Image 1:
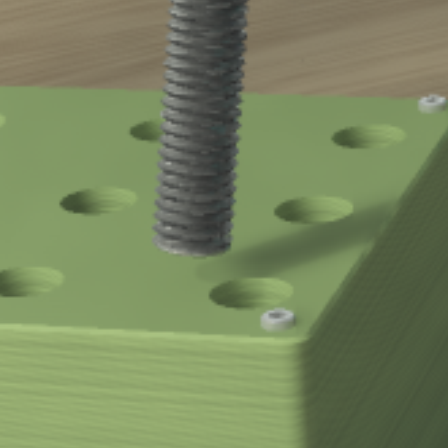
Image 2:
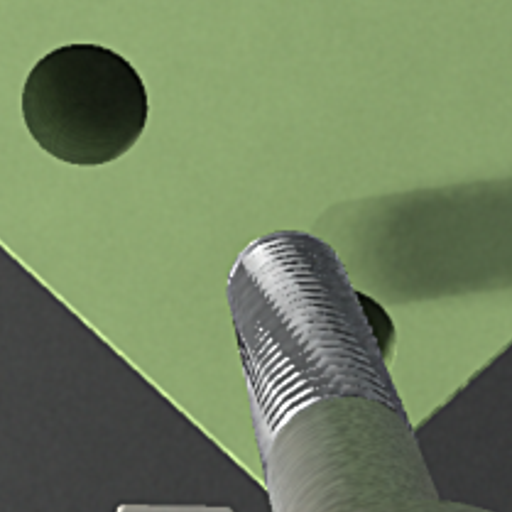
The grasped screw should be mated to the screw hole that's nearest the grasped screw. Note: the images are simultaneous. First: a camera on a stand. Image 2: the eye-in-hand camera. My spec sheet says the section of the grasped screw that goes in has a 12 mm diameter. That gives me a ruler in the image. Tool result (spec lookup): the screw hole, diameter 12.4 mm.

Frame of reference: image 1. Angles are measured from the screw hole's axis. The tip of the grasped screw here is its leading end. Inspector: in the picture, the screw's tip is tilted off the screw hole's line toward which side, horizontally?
Left

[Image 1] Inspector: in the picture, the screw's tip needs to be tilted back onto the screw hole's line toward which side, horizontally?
Right

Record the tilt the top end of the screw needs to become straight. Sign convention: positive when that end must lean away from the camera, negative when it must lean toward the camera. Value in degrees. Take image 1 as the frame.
-3.5°

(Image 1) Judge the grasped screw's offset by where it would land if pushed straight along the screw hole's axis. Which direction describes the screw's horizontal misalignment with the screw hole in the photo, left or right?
Left

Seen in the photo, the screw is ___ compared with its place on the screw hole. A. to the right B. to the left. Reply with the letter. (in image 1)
B

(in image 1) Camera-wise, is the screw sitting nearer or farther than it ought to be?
farther

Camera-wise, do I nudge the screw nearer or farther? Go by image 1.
nearer

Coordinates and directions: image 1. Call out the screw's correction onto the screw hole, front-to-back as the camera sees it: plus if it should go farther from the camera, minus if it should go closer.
-5.3 mm
